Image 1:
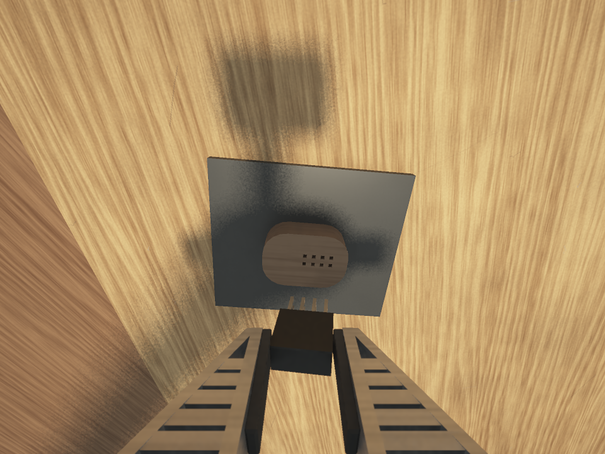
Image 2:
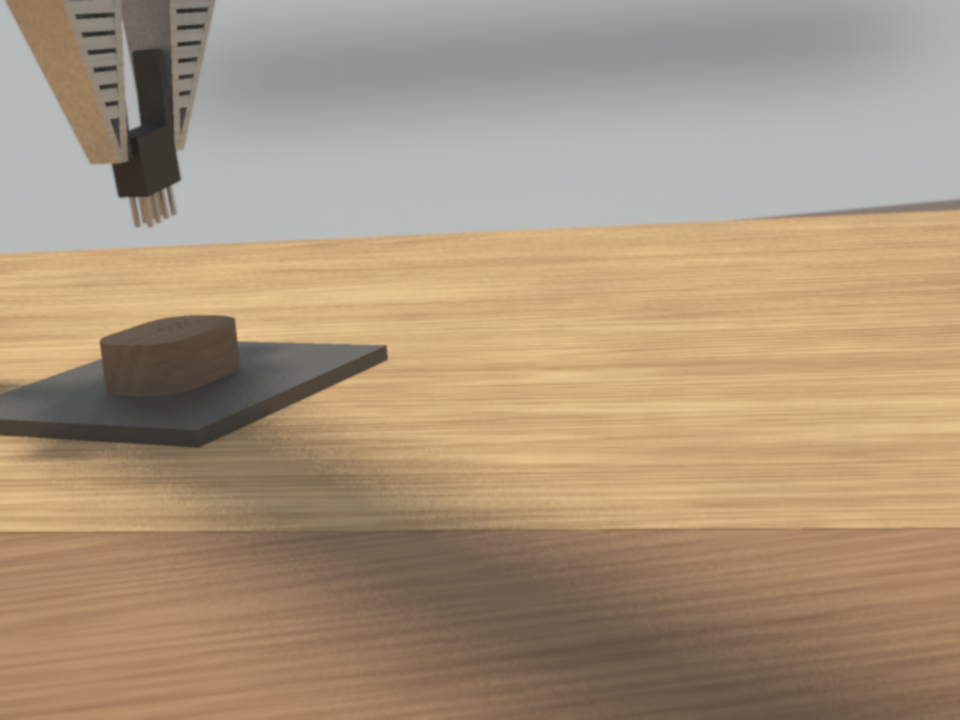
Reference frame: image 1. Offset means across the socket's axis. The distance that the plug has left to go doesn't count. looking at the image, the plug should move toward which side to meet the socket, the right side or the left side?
the right side
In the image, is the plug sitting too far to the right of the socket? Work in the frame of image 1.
No
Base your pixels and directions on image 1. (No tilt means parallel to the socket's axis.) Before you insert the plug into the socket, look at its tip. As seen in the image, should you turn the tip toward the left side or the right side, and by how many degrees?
The left side, 7.0 degrees
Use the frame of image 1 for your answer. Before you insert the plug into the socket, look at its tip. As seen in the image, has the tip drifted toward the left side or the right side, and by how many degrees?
The right side, 7.0 degrees
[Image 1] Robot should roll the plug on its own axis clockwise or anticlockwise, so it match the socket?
clockwise
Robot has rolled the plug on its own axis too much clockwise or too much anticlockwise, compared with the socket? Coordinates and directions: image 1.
anticlockwise
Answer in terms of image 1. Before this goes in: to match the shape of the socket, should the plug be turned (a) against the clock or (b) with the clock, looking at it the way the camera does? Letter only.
b
